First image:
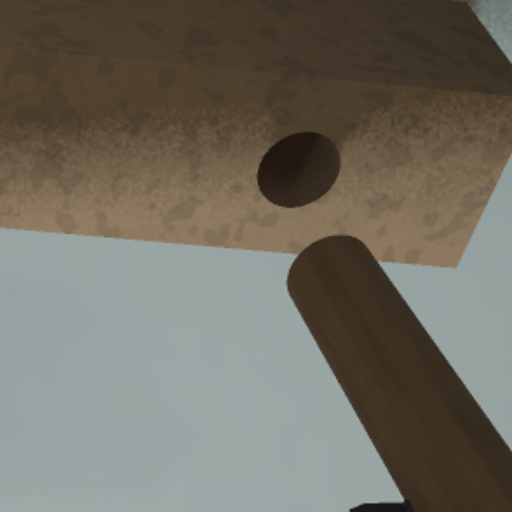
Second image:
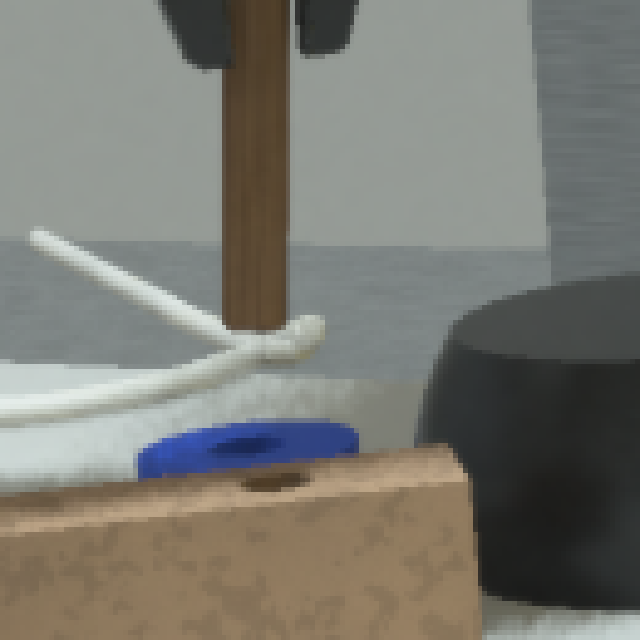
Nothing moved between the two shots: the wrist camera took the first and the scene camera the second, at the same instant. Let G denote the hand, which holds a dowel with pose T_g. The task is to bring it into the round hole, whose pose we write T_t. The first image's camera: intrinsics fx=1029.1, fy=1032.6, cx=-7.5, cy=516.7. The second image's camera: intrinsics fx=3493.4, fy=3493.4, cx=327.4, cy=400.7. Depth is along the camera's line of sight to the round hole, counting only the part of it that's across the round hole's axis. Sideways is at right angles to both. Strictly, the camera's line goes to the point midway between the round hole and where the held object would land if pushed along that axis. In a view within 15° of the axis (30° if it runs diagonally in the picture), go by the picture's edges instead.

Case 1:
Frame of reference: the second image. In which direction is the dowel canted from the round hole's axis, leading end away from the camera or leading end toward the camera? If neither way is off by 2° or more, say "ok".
Toward

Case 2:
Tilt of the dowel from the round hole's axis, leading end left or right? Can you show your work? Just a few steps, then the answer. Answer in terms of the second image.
Leading end at (254, 329)
30 mm back along its center line: (255, 102)
If it were straight, that would be at (231, 105)
The difference has a component of 23.7 px right
At about 7.62 px/mm, that's 23.7 / 7.62 = 3.1 mm
Its rear end leans asin(3.1 / 30) = 6° that way, so its leading end points left
Answer: Left
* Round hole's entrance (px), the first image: (298, 170)
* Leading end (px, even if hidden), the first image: (326, 268)
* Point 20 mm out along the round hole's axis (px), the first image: (331, 263)
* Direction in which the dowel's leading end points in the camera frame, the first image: [-0.09, -0.69, 0.72]
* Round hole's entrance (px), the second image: (277, 482)
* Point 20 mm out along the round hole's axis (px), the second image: (262, 336)
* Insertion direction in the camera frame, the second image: [0.10, 0.97, 0.21]
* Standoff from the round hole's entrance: 21.1 mm
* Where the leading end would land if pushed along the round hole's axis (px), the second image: (270, 483)
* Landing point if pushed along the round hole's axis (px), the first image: (291, 170)

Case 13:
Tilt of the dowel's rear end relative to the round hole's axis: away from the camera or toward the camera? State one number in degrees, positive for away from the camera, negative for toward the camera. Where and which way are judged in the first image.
0
